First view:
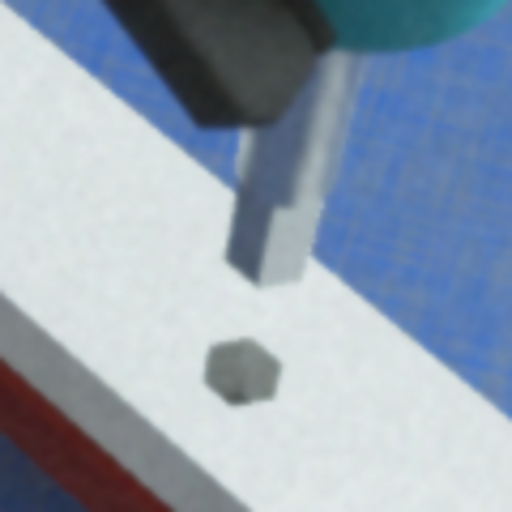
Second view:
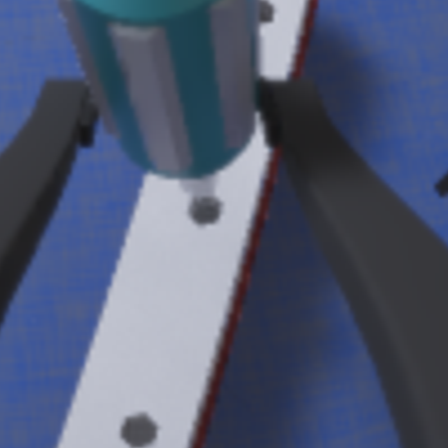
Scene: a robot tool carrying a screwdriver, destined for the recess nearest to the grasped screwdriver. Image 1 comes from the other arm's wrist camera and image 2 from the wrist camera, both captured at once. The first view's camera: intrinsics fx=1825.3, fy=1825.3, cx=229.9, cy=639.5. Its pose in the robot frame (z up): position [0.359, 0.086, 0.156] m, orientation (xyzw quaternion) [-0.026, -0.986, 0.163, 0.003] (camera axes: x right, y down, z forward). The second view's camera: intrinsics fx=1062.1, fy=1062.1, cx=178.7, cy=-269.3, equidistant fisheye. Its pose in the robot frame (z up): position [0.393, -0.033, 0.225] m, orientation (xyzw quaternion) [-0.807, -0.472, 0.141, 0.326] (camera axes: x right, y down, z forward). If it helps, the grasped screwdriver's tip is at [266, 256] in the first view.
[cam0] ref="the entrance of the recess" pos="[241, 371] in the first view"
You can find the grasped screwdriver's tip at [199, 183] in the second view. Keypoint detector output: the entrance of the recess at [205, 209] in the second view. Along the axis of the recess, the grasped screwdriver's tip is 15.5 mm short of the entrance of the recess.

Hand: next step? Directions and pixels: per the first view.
It's lined up and straight, so slide it straight in.
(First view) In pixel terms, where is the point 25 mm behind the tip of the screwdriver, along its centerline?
[320, 12]
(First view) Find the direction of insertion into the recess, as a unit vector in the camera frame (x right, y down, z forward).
[-0.12, 0.44, 0.89]
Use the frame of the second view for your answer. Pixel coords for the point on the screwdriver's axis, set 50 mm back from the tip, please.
[175, 67]
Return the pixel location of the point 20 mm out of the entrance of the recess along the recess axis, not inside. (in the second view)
[197, 175]
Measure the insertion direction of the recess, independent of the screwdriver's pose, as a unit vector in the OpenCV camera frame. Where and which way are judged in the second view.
[0.09, 0.69, 0.72]
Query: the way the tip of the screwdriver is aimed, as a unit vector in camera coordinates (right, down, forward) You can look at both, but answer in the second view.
[0.09, 0.69, 0.71]
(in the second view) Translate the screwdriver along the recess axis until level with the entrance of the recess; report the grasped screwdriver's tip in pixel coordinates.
[205, 209]
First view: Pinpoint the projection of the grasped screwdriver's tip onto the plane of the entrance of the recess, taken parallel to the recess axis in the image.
[242, 372]
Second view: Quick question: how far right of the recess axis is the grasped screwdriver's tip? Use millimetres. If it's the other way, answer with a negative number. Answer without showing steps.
0.0
